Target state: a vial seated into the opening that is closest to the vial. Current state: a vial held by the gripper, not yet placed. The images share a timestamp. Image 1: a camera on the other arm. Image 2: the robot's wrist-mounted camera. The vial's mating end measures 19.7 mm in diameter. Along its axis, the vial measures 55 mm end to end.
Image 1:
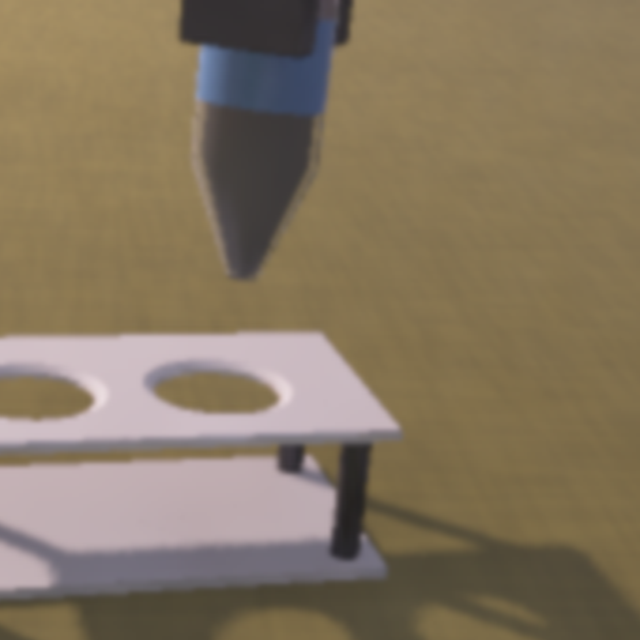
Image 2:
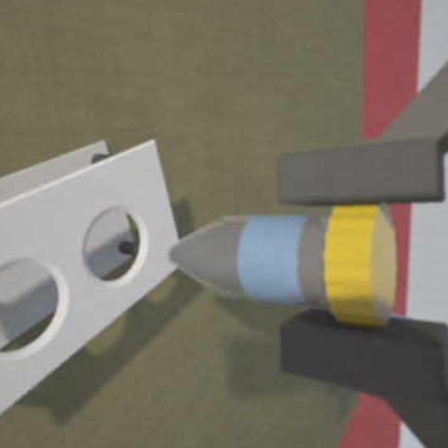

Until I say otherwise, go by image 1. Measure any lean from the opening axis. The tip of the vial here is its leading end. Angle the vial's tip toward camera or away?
away
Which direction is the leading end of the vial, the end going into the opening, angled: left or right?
left
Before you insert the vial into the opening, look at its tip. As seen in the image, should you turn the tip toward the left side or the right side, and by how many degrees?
The right side, 2 degrees
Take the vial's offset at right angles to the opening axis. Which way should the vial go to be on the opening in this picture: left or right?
left
